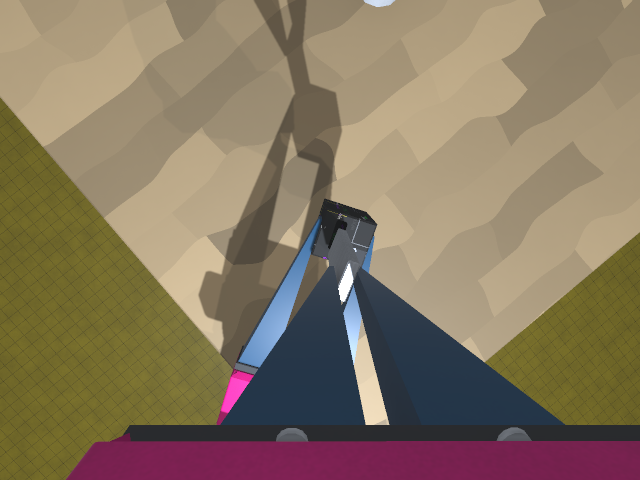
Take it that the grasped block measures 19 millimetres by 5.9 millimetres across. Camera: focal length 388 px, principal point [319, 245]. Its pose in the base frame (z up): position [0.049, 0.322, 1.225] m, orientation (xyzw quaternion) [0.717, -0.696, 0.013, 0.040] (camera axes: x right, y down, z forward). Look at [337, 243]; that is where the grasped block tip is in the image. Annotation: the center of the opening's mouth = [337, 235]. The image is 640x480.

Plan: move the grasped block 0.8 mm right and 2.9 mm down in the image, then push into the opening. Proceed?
Not yet. That move goes the wrong way. Roll the grasped block 3° counterclockwise, as seen from its tail end. Move the grasped block 0.8 mm right and 2.9 mm up in the image. Then guide it straight in.
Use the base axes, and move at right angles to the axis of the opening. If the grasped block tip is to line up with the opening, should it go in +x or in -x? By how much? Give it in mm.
2.9 mm +x
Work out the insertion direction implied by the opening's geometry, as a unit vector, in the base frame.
[0.19, -0.06, -0.98]
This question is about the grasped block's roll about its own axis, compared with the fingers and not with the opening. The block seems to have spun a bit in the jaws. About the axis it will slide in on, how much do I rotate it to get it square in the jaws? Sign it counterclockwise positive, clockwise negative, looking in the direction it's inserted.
21°
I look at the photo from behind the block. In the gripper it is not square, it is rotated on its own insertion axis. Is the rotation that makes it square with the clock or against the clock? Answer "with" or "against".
against
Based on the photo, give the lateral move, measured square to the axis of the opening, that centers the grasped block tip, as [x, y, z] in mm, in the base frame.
[2.9, -0.6, 0.6]
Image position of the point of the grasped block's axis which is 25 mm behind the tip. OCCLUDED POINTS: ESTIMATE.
[339, 253]
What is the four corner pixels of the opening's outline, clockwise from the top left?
[337, 219], [348, 222], [338, 252], [327, 248]
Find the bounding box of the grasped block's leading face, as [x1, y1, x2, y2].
[328, 229, 345, 257]
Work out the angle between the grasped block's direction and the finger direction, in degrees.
0
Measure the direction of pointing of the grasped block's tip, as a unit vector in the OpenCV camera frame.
[-0.01, -0.23, 0.97]
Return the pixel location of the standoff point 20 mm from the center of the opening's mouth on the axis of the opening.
[339, 242]
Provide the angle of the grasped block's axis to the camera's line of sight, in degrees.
13
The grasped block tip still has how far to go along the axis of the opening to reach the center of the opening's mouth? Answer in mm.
Unclear when looking along the axis: probably 0 to 15 mm. A side view would settle it.
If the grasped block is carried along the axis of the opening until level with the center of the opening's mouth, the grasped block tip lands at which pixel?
[336, 240]
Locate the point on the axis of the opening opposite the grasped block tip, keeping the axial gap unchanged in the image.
[338, 238]
